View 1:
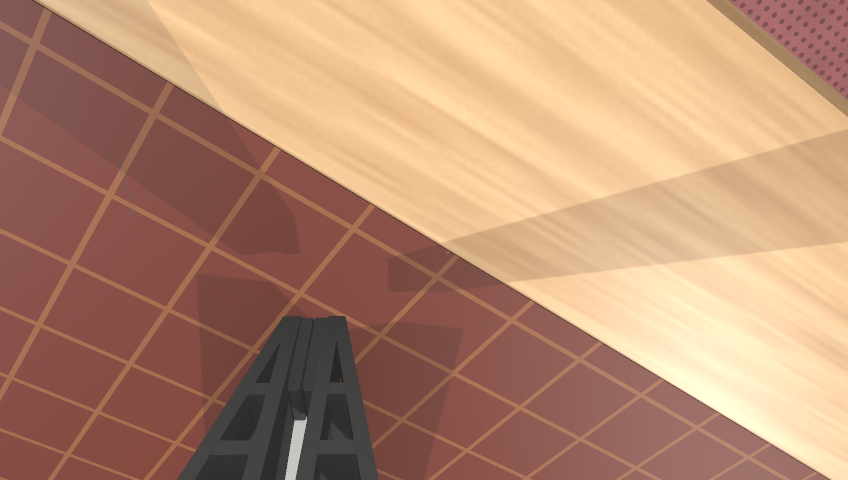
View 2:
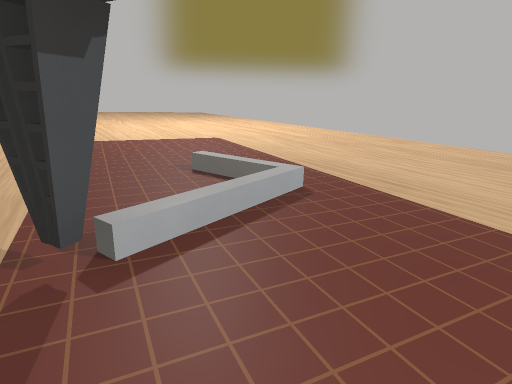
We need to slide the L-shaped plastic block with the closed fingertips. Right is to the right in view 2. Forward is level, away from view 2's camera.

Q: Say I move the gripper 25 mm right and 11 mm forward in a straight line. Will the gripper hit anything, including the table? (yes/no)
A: yes
